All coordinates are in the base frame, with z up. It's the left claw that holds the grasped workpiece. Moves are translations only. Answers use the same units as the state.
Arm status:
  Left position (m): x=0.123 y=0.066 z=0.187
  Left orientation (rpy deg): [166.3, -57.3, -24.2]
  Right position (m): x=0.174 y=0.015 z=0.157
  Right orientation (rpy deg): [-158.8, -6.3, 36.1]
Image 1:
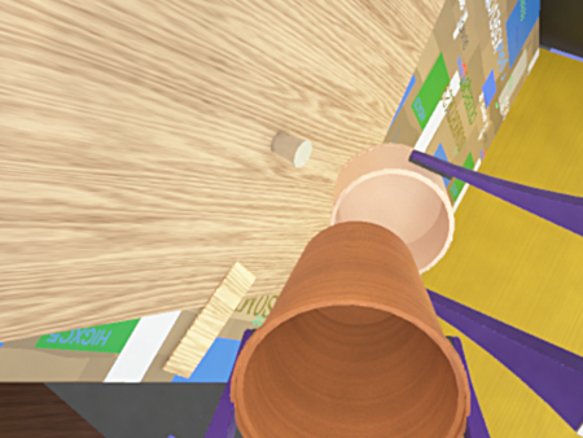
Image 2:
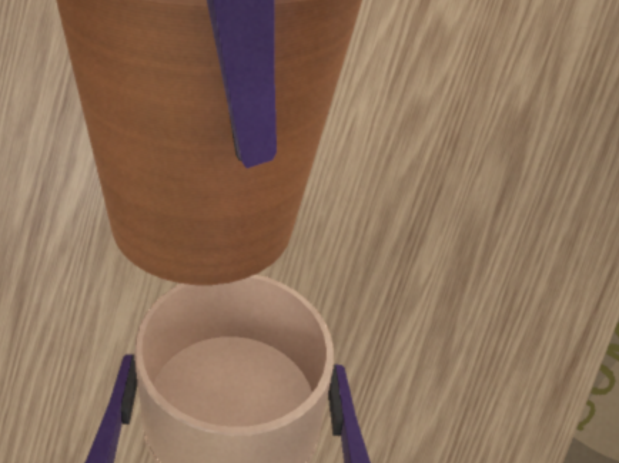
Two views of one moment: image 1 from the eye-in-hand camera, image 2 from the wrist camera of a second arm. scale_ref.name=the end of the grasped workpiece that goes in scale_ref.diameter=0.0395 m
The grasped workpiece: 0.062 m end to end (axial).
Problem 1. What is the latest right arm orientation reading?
[-158.8, -6.3, 36.1]
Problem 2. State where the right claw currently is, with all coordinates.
x=0.174 y=0.015 z=0.157
